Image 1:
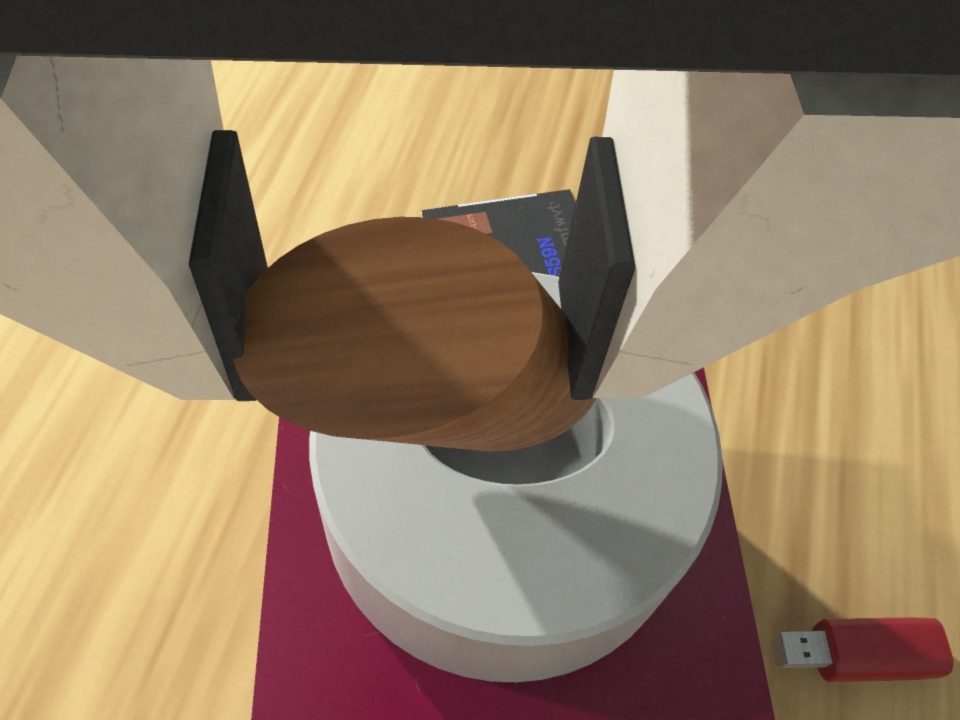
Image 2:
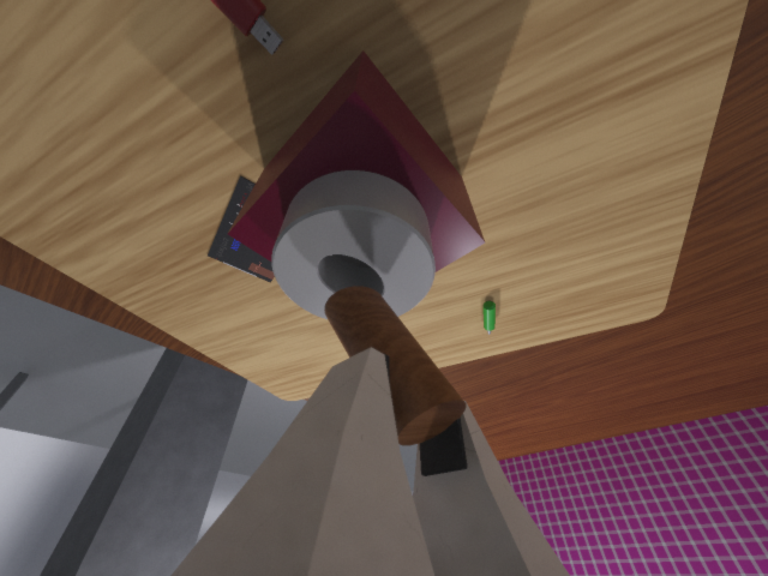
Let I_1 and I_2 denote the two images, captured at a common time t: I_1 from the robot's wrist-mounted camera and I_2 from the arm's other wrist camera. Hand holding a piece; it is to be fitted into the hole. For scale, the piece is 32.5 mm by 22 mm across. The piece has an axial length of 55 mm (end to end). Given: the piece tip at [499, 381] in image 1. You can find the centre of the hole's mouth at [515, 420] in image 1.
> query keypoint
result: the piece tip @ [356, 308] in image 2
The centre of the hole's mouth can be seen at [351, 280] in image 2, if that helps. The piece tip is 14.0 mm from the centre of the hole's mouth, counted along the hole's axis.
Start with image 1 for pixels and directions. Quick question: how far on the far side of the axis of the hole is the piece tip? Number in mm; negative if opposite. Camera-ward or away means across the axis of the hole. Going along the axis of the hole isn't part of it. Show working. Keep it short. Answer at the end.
Image 1: leading end at [499, 381], hole at [515, 420]
Image 2: leading end at [356, 308], hole at [351, 280]
Let g be the gap along the axis, d the offset away from image 1's camera, and s the offset to the right in image 1
s ≈ -3.7 mm
In image 1 it looks 5.6 mm out along the axis: 0.47 g + 0.88 d + 0.02 s = 5.6
In image 2 it looks 11.6 mm out along the axis: 0.72 g + 0.43 d - 0.55 s = 11.6
Solving: g = 13.9 mm, d = -1.0 mm
=> -1.0
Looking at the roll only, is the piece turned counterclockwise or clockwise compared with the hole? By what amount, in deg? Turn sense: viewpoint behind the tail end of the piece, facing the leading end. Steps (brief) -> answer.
Across its leading end, its midline runs from [494, 315] to [505, 450]
Matched to the hole, that would run from [494, 315] to [505, 450]
So it's rolled about 0°
=> 0 degrees
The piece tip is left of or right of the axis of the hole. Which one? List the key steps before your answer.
Leading end at [499, 381], hole at [515, 420]
Gap along the axis ≈ 14.0 mm
Pushed straight in, it lands at [493, 422]
Its miss has a component of 21.1 px left
Scale that way ≈ 5.77 px/mm
Offset = 21.1 / 5.77 = 3.7 mm
=> Left
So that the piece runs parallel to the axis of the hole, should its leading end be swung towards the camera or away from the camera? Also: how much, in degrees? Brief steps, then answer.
Leading end at [499, 381]
50 mm back along its center line: [397, 334]
If it were straight, that would be at [536, 155]
The difference has a component of 162.2 px towards the camera
At about 7.29 px/mm, that's 162.2 / 7.29 = 22.2 mm
Its tail end leans asin(22.2 / 50) = 26° that way, so its leading end points away from the camera
=> 26 degrees towards
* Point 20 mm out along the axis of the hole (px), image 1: [527, 360]
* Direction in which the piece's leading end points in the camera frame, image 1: [0.24, 0.12, 0.96]
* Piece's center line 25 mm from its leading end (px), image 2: [386, 352]
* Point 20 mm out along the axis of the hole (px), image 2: [348, 315]
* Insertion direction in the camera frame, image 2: [0.00, -0.73, 0.68]
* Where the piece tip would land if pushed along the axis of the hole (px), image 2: [358, 284]
